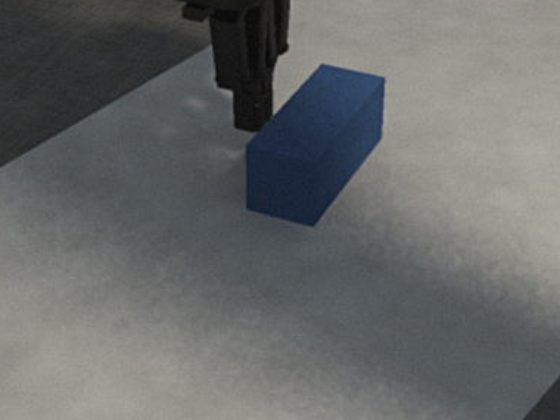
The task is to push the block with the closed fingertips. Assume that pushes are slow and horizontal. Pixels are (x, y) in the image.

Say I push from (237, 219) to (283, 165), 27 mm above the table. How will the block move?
It slides along with almost no turn.
